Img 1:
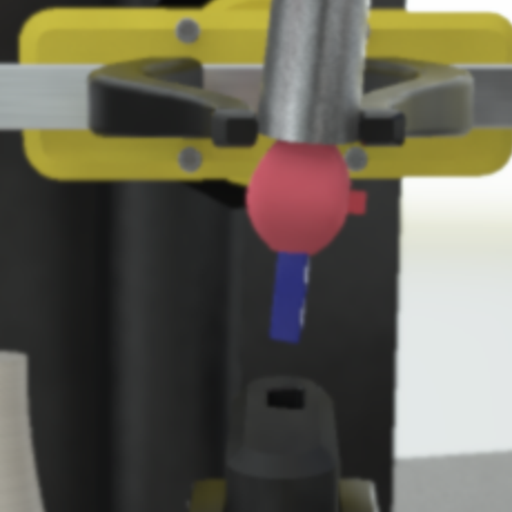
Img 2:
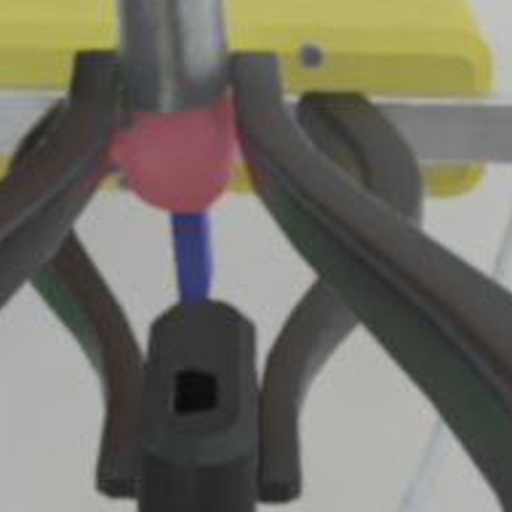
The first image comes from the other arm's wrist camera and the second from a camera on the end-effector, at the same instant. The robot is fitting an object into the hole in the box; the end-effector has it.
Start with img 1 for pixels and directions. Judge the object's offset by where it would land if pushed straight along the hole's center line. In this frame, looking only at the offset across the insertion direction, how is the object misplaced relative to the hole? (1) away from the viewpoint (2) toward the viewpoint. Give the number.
2
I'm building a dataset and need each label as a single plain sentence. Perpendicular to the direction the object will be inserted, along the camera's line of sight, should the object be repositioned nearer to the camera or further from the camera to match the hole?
It should be repositioned further from the camera.
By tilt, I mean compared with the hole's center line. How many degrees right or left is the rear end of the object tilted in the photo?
6° right.
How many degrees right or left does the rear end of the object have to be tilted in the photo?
6° left.
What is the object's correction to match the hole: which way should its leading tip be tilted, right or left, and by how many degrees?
Right, 6 degrees
